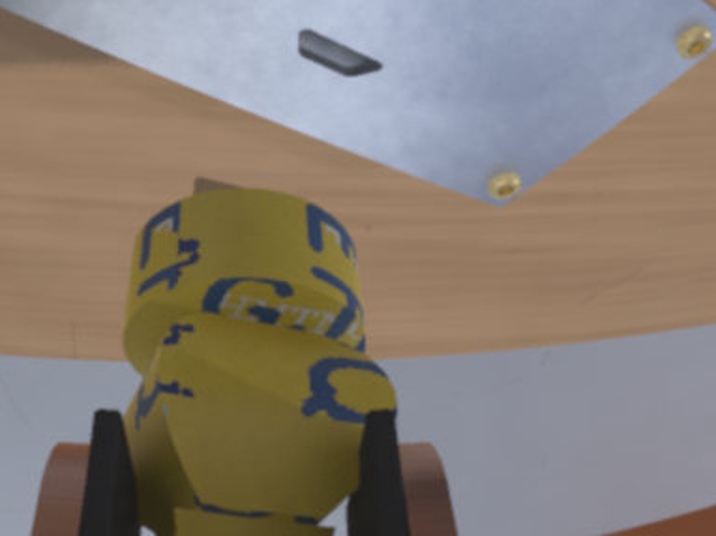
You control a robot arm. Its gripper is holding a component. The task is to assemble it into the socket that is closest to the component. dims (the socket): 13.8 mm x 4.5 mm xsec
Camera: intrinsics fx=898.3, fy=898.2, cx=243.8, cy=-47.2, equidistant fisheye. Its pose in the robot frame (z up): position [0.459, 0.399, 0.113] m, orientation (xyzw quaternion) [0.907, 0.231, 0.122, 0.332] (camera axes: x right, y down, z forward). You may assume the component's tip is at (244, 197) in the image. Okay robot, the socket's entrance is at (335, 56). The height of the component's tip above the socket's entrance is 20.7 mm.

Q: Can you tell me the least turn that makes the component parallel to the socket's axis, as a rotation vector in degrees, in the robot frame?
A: [7, 9, 0]
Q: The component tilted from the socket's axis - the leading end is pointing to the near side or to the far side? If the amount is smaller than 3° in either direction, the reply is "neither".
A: Far side
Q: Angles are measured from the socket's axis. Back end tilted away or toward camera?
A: toward
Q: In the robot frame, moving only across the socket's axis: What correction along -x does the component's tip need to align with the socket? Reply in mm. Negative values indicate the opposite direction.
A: -12
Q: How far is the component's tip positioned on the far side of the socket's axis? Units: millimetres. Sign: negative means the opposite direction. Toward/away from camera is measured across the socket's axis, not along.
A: -2
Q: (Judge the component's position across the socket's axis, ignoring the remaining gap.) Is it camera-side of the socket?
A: Yes.
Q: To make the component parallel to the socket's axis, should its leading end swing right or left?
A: Left
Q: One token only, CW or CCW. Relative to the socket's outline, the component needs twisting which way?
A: CW
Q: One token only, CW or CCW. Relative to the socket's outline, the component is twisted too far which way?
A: CCW
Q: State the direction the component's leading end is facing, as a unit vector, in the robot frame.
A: [0.15, -0.13, -0.98]
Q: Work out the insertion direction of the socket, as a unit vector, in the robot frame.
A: [0.00, 0.00, -1.00]
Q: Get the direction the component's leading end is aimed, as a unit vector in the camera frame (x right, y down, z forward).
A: [0.00, -0.51, 0.86]
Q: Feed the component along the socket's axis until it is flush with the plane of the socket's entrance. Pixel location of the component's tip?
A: (233, 58)
